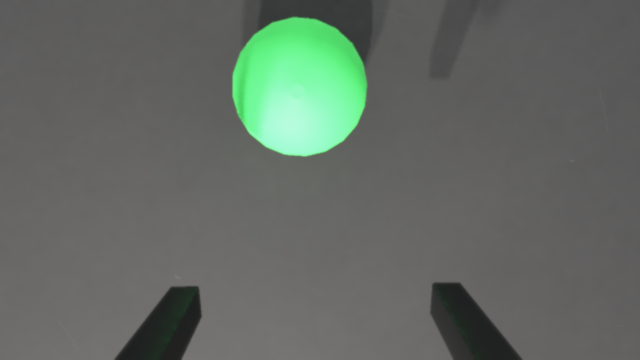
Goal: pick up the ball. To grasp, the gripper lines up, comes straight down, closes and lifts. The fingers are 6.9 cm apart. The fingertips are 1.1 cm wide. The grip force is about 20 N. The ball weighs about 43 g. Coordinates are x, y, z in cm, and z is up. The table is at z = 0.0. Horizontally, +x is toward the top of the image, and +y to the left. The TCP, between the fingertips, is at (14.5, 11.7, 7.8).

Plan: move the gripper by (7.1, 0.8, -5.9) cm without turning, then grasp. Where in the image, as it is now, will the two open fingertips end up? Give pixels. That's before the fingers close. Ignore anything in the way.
(208, 62) and (381, 60)

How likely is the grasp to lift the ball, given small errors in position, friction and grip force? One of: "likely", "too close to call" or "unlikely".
likely
